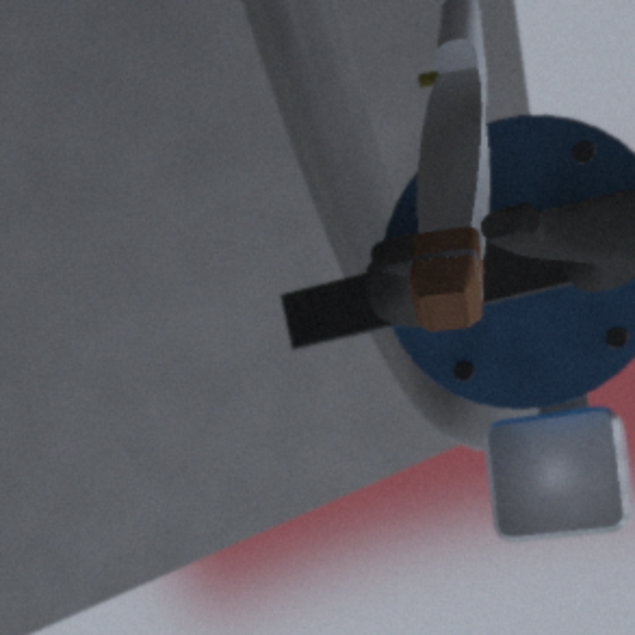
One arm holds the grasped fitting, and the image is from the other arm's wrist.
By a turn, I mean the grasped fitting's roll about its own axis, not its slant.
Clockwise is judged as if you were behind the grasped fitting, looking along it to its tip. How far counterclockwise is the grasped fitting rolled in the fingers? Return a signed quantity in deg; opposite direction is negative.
+7
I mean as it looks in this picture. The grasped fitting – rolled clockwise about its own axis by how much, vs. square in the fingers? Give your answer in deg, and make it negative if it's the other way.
+7
